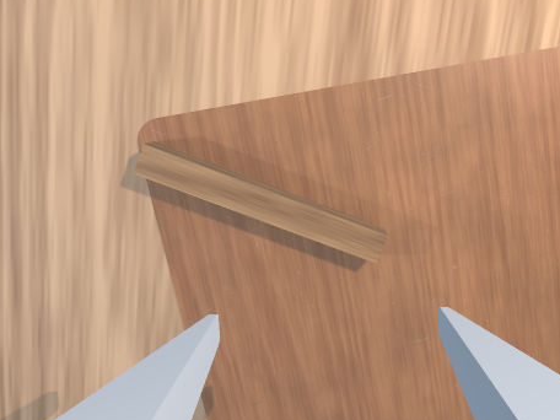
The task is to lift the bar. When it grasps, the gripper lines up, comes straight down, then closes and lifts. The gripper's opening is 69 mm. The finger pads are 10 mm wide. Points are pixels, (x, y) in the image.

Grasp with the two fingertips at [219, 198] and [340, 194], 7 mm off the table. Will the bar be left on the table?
Yes
